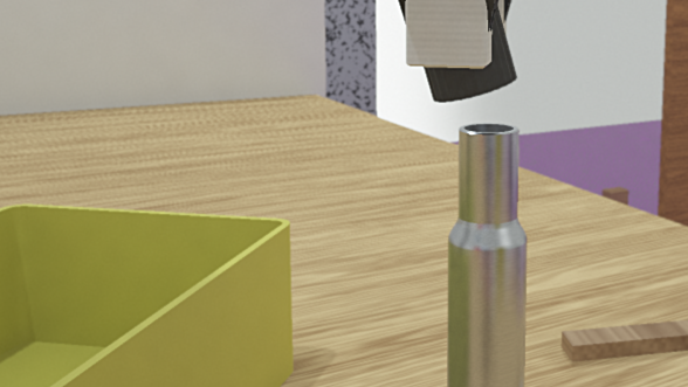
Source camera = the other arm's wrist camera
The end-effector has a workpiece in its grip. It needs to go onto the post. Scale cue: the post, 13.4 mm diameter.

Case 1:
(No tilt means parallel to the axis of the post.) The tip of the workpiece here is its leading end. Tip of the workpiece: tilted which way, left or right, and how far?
16° to the right

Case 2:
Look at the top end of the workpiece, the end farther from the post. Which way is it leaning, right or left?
Left

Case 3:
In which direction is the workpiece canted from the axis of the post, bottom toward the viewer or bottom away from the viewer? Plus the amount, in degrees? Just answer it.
3° away

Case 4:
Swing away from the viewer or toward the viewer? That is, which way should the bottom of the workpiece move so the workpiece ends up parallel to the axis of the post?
toward

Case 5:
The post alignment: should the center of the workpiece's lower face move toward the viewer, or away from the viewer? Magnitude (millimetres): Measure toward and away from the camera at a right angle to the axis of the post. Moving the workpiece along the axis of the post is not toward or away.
4.7 mm away

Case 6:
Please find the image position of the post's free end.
(488, 128)

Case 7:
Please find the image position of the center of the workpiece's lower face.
(475, 88)

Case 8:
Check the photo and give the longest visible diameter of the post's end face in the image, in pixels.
61

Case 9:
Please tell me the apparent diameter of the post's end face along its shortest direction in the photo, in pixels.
11

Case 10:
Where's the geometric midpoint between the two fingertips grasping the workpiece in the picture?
(460, 56)

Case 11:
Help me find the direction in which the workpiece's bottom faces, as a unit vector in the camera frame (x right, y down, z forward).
[0.26, 0.95, 0.20]

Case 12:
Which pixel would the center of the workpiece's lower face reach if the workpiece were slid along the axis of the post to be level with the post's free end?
(474, 131)

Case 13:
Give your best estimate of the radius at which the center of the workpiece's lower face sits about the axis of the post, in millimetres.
5.6
